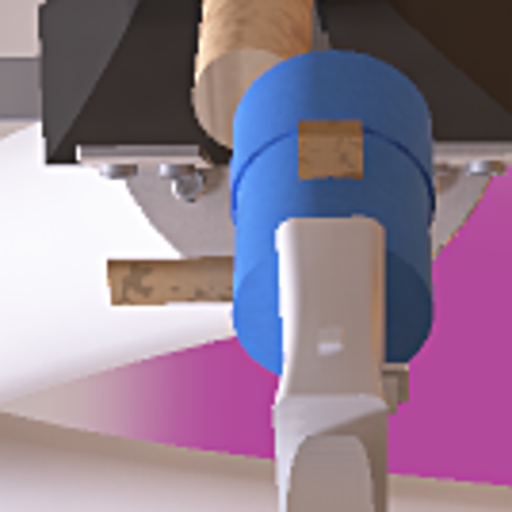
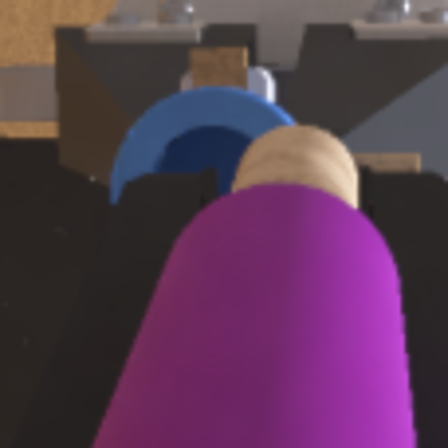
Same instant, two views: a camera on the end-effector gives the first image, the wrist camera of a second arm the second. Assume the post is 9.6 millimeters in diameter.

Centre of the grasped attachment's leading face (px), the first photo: (332, 132)
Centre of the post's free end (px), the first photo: (250, 101)
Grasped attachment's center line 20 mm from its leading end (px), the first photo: (332, 304)
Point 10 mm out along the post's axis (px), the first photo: (245, 169)
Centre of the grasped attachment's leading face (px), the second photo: (212, 189)
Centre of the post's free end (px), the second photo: (296, 184)
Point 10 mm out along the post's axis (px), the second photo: (300, 162)
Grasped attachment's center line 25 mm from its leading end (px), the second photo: (227, 173)
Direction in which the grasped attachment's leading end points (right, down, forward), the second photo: [-0.02, 0.13, -0.99]
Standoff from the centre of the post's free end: 3.3 mm
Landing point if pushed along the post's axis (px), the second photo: (209, 197)
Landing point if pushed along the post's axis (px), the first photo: (333, 110)

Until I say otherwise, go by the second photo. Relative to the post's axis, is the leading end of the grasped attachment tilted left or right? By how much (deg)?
0.7 deg right

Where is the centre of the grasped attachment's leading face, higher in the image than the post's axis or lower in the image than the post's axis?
Lower

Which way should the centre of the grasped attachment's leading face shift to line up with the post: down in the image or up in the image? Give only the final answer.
Up

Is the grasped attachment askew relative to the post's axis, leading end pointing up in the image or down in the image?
Up

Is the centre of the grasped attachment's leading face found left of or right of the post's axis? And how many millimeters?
6.9 mm left

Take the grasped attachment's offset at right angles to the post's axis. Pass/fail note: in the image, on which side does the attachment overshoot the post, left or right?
Left

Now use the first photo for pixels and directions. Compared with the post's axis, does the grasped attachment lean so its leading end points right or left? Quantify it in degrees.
1.4 deg left

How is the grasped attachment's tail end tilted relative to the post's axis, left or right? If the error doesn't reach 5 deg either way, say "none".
none
